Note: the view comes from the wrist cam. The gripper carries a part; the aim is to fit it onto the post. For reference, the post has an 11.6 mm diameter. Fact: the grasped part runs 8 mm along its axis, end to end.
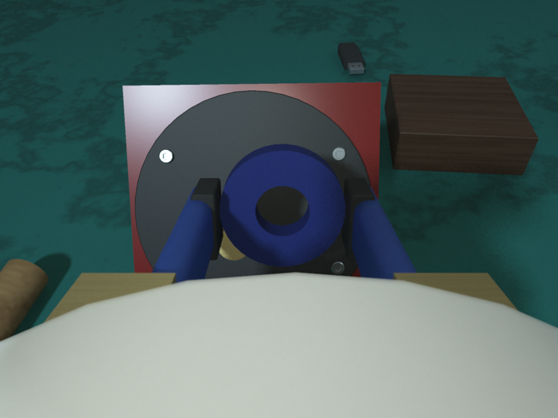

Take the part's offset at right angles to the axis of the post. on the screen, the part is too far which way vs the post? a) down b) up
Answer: b

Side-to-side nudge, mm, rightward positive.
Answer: -16.9 mm

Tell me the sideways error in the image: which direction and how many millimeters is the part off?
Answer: Right, 16.9 mm

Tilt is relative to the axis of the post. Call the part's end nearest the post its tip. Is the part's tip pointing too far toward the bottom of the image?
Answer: No
